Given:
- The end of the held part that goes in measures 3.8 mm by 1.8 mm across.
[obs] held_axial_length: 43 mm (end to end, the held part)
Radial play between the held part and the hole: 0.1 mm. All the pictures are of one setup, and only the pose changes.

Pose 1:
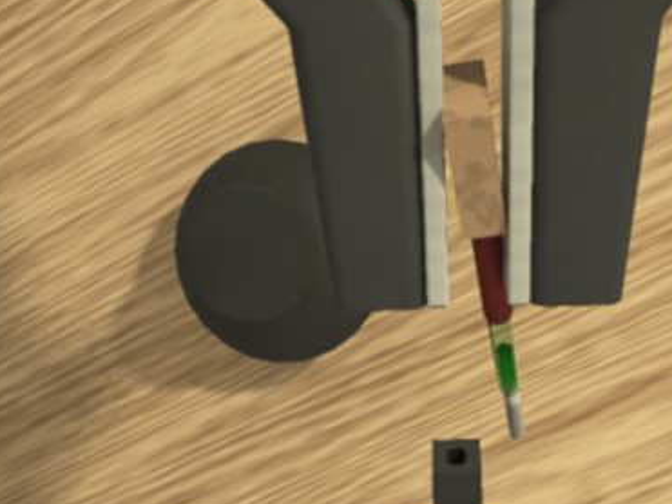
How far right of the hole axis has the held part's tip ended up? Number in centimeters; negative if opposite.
+0.70
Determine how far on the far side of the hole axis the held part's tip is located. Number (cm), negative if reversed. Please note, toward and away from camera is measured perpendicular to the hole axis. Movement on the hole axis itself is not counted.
+0.37
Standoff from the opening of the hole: 0.16 cm

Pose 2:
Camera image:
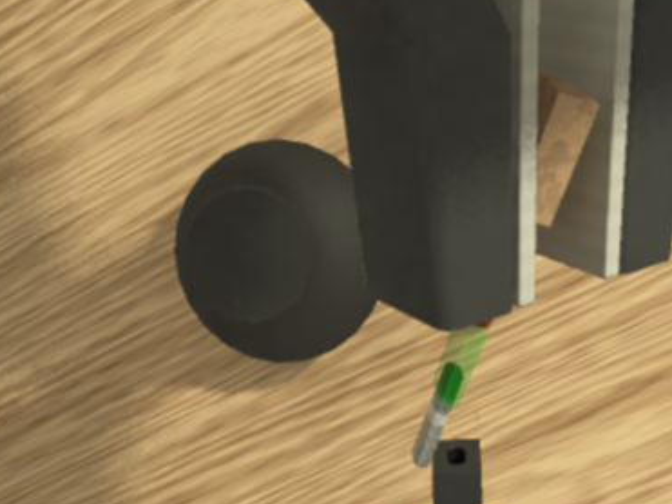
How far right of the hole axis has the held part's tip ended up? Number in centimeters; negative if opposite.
-0.42
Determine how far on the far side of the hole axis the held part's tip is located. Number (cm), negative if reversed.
-0.13
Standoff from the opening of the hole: 0.05 cm

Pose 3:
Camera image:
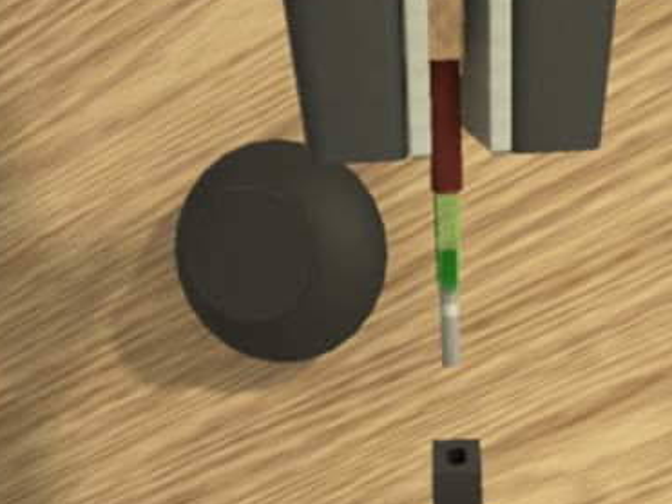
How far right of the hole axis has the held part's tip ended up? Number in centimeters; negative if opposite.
-0.04
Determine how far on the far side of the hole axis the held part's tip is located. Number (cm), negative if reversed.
-0.16
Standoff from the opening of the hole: 1.28 cm
